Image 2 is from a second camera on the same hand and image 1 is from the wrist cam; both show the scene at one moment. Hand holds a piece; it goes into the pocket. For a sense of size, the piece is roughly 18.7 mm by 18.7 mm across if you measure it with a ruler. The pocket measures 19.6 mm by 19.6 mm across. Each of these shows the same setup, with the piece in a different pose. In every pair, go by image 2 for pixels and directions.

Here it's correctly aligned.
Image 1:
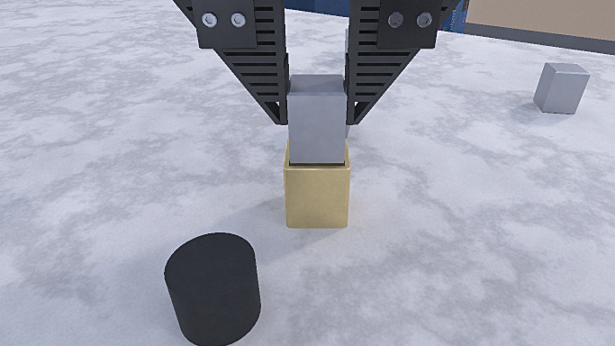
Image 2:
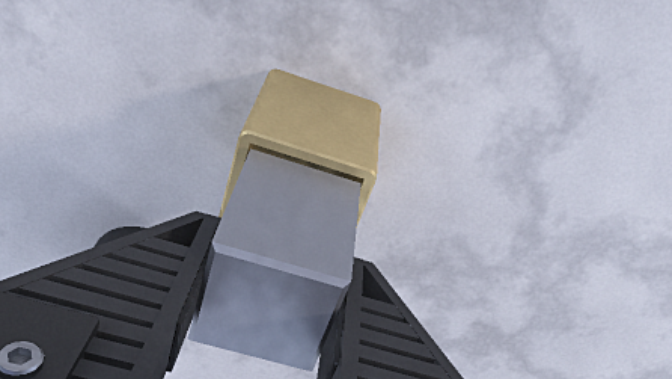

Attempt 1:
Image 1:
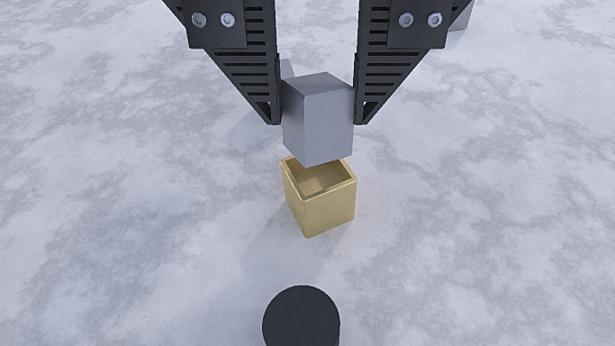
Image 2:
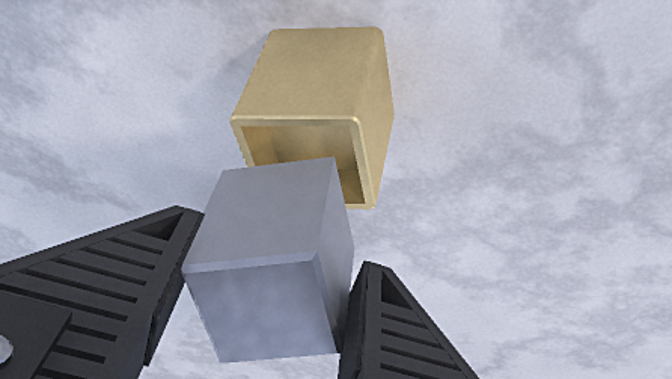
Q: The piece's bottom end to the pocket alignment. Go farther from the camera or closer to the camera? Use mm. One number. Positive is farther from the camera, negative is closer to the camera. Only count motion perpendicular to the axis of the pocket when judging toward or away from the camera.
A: 0.0
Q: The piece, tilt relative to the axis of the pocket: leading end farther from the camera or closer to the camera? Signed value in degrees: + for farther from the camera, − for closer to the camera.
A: +17
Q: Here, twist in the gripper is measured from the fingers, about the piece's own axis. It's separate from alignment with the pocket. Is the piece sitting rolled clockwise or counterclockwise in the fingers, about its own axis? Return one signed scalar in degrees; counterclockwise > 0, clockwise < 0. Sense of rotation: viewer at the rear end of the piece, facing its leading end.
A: +28
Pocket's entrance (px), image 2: [305, 166]
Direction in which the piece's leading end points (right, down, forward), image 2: [0.03, -0.56, 0.83]
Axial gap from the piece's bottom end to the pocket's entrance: 10.1 mm

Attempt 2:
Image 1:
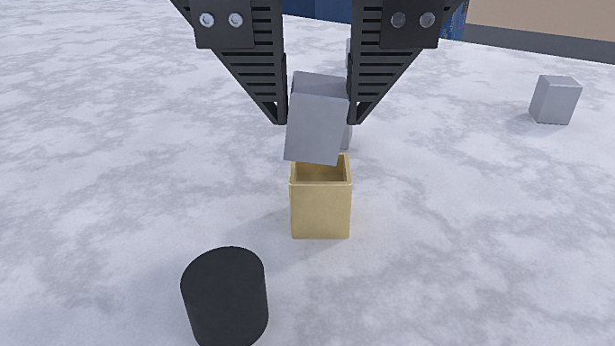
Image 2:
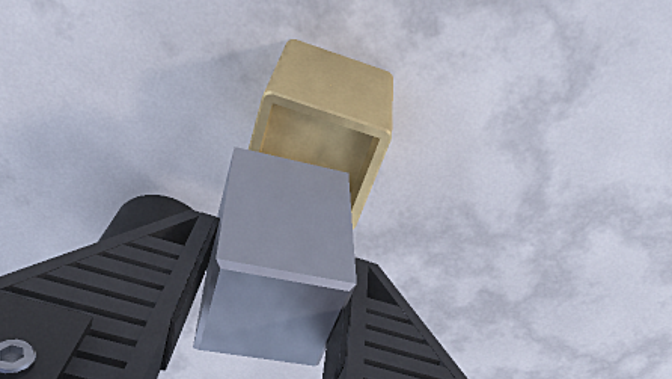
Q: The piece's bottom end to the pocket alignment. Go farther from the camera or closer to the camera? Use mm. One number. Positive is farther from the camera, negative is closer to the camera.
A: -2.4
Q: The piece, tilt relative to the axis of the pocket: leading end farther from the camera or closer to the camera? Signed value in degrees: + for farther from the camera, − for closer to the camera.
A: -4
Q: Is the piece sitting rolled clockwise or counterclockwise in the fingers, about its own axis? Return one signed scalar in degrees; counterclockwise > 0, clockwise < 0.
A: 0
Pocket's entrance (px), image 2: [311, 166]
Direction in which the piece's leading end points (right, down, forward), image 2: [-0.08, -0.65, 0.76]
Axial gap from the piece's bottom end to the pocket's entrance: 9.4 mm

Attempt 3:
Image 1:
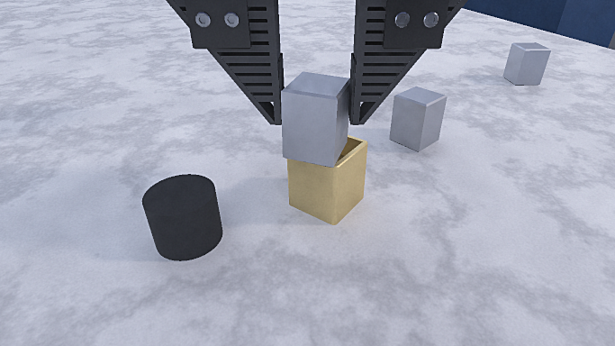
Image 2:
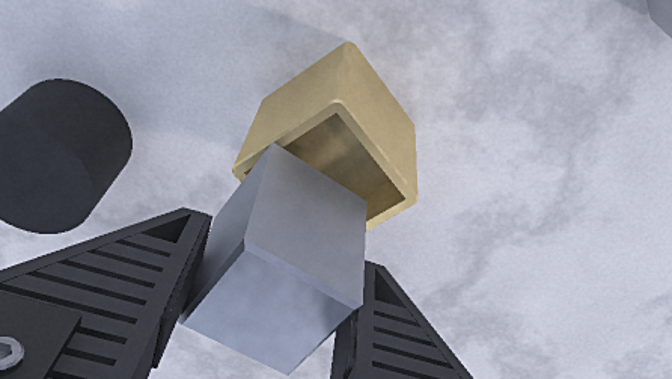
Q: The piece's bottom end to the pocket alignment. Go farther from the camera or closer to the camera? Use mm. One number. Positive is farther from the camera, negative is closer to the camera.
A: -5.3
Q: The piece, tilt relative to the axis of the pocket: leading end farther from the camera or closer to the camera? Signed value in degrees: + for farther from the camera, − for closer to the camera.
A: -1
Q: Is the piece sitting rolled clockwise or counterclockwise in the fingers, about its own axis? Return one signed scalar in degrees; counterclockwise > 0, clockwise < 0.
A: -18
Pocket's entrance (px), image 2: [325, 186]
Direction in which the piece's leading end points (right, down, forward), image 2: [0.01, -0.58, 0.81]
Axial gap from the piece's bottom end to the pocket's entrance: 0.5 mm

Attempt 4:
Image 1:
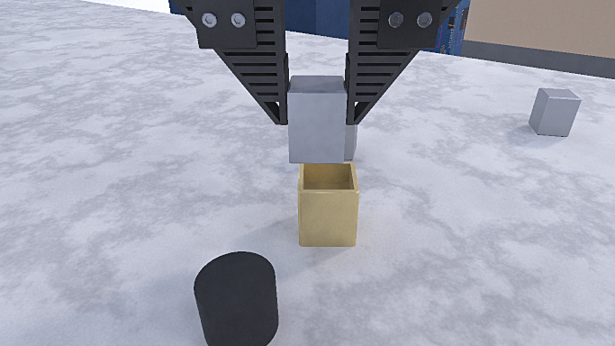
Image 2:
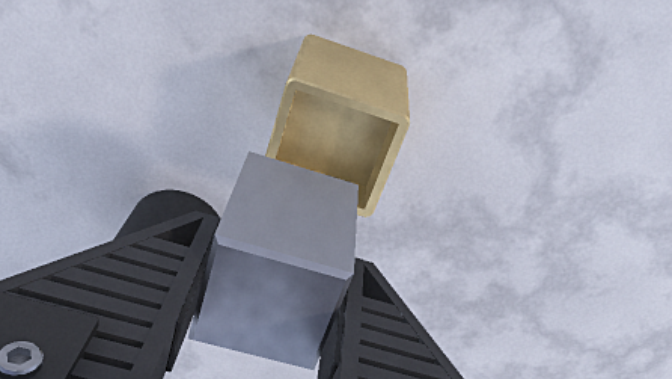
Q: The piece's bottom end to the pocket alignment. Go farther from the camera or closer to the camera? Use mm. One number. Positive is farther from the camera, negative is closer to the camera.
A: -5.8
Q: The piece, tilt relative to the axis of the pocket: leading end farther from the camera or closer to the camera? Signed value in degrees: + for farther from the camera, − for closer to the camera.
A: +2
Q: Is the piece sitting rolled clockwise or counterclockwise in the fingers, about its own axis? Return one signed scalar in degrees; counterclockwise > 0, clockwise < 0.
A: 0
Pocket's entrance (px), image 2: [332, 152]
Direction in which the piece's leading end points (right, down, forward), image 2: [0.00, -0.51, 0.86]
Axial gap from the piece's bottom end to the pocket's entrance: 13.8 mm
